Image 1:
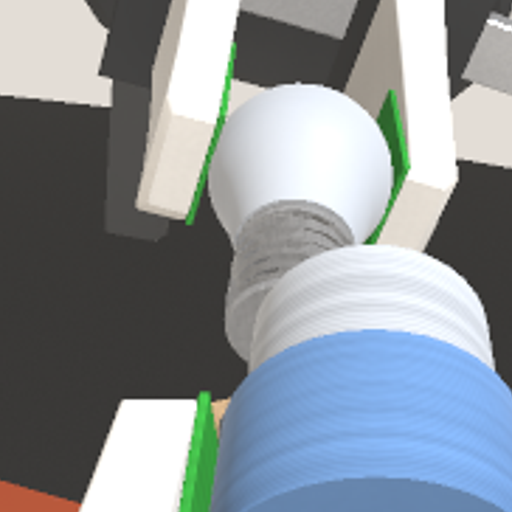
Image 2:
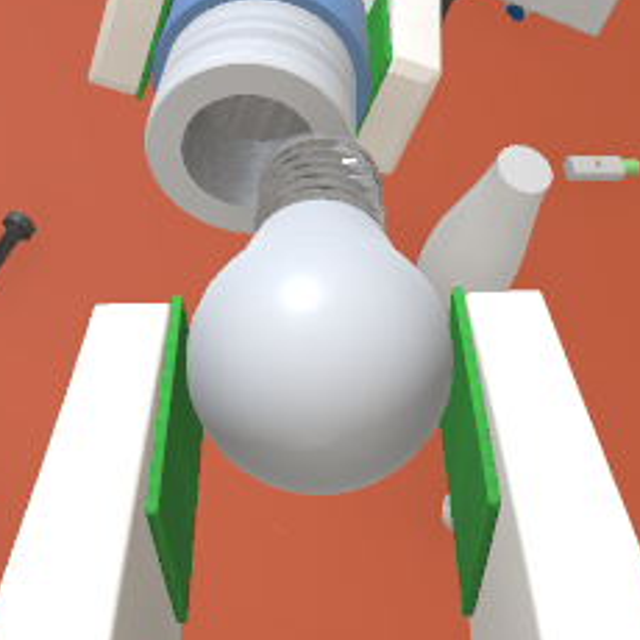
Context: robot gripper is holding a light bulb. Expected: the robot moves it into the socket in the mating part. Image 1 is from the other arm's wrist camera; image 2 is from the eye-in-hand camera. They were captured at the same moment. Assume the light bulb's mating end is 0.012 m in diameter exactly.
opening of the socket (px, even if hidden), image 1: (371, 338)
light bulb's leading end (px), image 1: (288, 332)
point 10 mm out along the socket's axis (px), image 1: (369, 272)
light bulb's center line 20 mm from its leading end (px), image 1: (298, 201)
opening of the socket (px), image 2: (249, 153)
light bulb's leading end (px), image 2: (320, 182)
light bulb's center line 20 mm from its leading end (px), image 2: (320, 318)
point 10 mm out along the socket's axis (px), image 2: (239, 217)
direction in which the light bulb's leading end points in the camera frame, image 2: [0.06, -0.60, 0.80]
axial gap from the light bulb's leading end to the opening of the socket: 1 mm
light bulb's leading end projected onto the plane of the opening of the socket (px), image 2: (320, 175)
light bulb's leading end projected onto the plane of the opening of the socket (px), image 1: (288, 340)

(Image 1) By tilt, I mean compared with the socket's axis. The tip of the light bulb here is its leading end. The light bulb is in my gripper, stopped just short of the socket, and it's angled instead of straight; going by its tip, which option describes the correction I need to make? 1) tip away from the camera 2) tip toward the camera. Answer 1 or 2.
2

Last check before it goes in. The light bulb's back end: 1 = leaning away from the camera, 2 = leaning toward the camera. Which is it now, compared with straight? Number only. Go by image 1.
2

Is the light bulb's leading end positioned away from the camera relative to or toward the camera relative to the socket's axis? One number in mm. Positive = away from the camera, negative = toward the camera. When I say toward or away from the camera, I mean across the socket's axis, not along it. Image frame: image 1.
1

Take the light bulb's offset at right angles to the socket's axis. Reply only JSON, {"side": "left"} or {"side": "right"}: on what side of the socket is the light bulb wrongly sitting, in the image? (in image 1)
{"side": "left"}

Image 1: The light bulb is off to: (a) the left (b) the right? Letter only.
a

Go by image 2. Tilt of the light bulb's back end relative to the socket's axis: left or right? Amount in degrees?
1 degree right

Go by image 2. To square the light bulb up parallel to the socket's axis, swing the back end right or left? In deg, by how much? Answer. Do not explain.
1 degree left

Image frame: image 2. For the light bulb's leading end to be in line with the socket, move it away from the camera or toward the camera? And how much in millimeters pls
2 mm toward

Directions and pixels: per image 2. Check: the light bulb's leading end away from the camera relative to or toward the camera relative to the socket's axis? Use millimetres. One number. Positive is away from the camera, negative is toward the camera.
2
